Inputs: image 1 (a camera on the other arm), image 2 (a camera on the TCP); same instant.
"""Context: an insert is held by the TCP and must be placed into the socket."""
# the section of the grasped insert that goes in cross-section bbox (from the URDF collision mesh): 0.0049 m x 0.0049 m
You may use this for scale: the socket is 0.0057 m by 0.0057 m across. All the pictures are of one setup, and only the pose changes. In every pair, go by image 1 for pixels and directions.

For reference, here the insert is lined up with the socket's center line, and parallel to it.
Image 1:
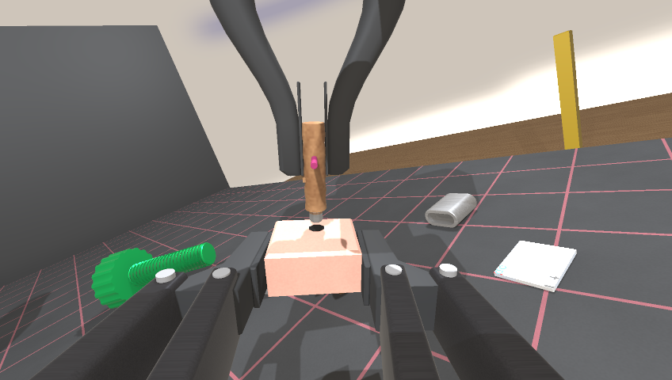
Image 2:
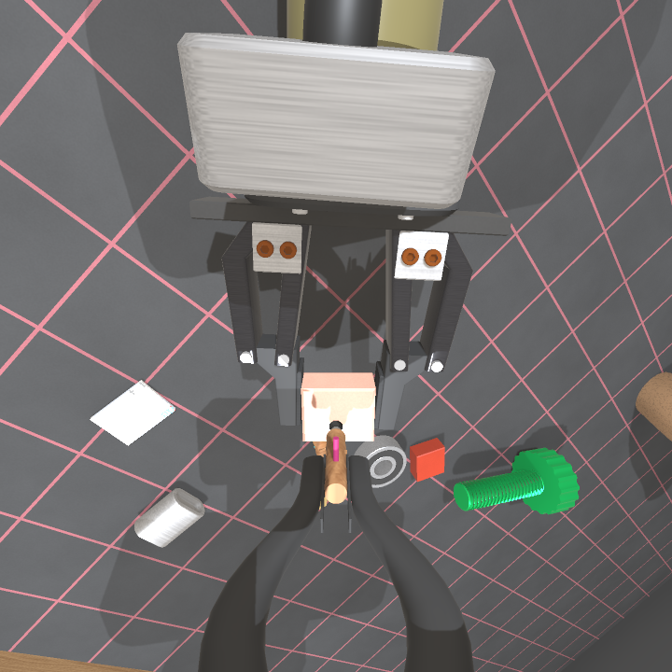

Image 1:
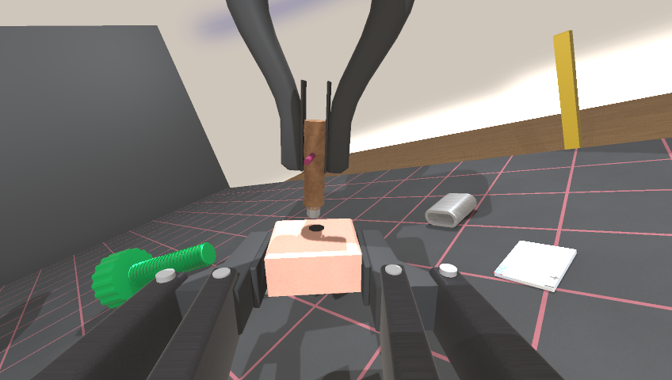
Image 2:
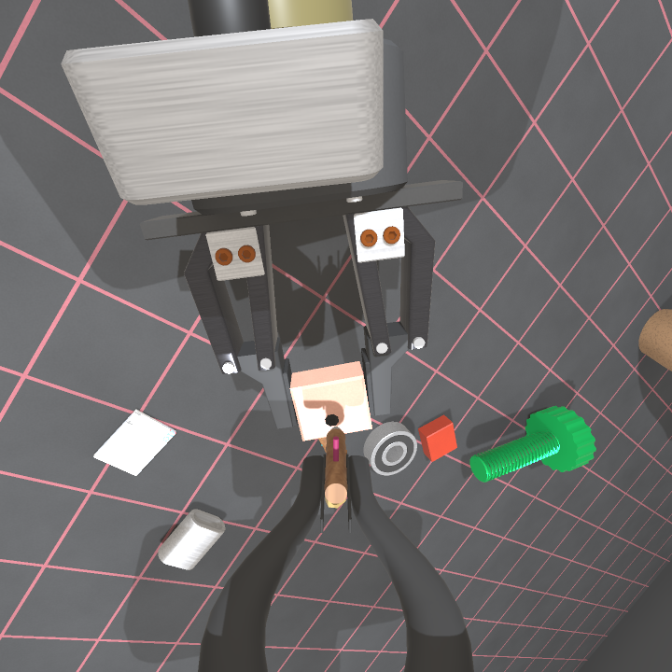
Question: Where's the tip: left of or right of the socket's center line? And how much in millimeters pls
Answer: 1 mm left
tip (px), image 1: (313, 216)
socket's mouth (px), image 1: (316, 227)

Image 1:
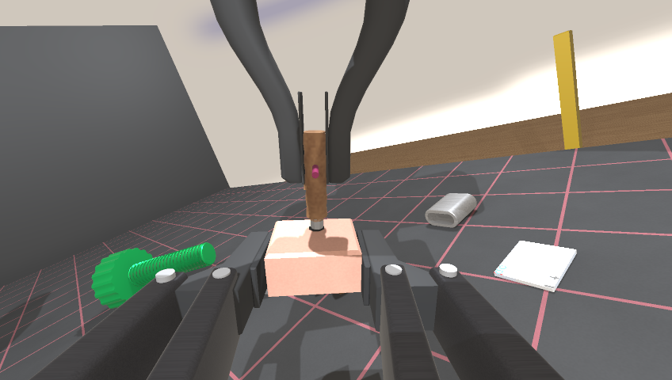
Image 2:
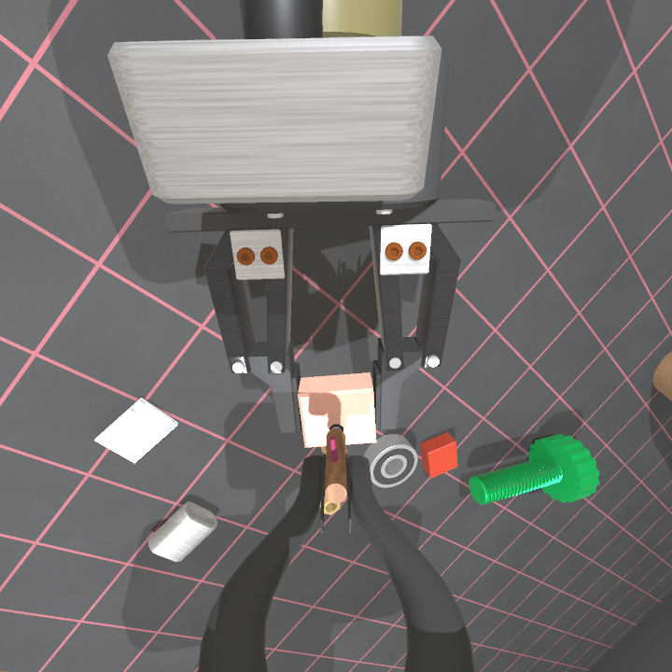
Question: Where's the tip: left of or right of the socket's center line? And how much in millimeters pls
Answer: 0 mm
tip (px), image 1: (317, 227)
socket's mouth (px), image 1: (316, 227)
